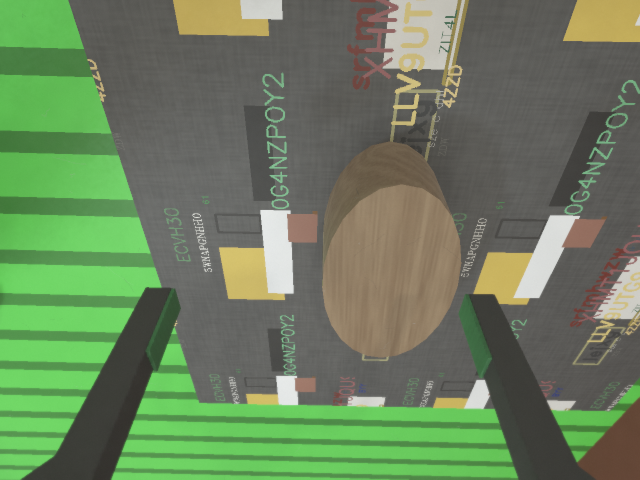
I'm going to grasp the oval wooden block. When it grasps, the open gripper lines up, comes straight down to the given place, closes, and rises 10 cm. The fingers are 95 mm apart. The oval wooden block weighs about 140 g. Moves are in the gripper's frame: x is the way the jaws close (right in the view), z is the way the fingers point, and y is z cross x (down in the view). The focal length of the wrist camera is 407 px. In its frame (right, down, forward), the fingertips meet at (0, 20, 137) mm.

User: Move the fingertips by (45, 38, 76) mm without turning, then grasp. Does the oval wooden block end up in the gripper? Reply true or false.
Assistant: true

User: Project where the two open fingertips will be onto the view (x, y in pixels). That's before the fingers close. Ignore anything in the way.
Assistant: (316, 244) and (493, 247)

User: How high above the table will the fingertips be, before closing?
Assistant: 11 mm
